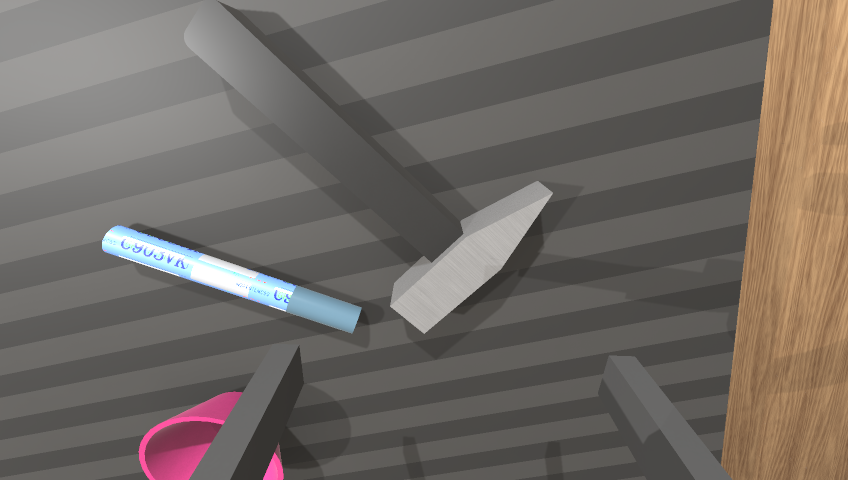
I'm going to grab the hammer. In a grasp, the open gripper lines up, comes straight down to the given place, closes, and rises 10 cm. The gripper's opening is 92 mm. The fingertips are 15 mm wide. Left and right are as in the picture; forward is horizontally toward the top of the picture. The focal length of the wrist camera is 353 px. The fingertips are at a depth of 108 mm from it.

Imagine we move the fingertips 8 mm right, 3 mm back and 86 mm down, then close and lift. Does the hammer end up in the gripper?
Yes

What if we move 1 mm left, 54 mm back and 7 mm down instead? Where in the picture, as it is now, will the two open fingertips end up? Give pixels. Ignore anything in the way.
(323, 464) and (564, 472)

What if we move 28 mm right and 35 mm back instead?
(397, 445) and (666, 454)

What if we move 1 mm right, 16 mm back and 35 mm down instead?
(337, 334) and (559, 342)

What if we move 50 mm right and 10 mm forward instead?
(467, 338) and (780, 349)

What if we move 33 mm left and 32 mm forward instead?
(164, 269) and (504, 281)

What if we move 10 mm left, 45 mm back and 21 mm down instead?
(308, 416) and (533, 424)

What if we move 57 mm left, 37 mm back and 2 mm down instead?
(157, 442) and (418, 450)
